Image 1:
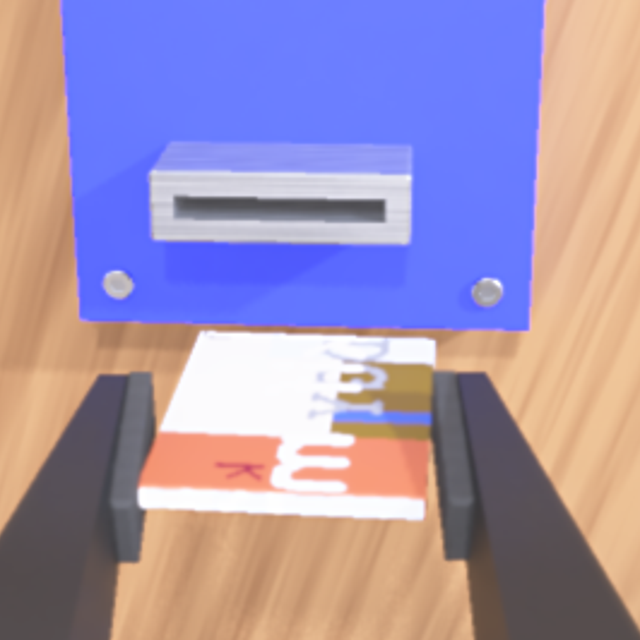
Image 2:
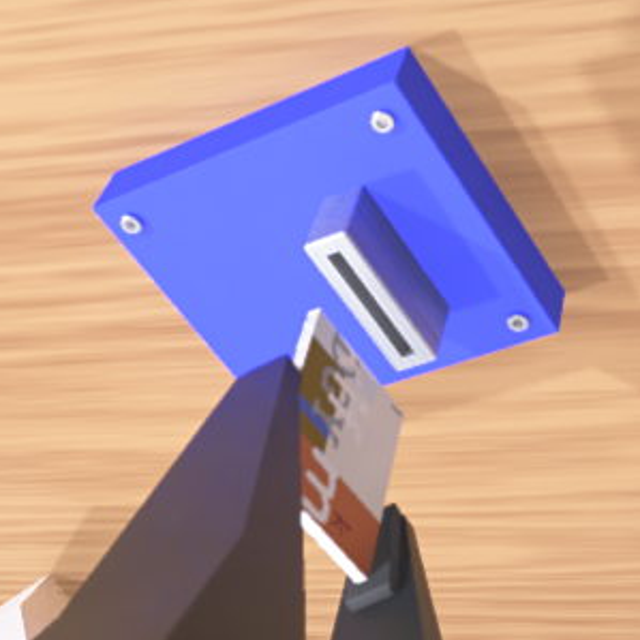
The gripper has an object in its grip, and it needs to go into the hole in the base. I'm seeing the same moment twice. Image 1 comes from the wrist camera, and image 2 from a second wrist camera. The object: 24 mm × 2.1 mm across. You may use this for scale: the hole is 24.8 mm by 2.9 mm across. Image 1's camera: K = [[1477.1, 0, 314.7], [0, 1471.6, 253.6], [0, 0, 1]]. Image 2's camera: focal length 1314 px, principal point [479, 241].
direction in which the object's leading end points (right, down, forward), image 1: [0.10, -0.36, 0.93]
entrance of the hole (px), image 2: [371, 305]
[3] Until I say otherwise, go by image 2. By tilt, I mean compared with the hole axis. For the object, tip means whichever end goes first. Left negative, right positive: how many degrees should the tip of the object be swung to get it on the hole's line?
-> 2.3°
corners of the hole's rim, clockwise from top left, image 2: [325, 255], [339, 250], [416, 353], [402, 358]
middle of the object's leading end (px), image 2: [357, 363]
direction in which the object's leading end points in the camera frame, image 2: [0.11, -0.62, 0.77]
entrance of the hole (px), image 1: [279, 209]
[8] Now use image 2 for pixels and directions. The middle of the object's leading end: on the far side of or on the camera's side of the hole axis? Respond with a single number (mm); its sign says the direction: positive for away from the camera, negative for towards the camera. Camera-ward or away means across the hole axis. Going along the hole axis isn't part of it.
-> -9.4
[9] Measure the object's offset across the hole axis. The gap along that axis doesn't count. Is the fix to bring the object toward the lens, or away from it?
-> Away from the lens, 9.4 mm.
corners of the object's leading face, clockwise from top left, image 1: [201, 331], [434, 339], [434, 357], [202, 349]
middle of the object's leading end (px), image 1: [317, 344]
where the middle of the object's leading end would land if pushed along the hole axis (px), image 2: [389, 268]
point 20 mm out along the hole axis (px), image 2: [344, 388]
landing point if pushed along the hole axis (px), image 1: [330, 269]
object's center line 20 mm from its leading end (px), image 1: [296, 435]
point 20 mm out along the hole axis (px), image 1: [261, 267]
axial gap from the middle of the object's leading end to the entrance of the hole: 23.0 mm
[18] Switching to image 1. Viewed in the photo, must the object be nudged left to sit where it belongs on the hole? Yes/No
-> Yes
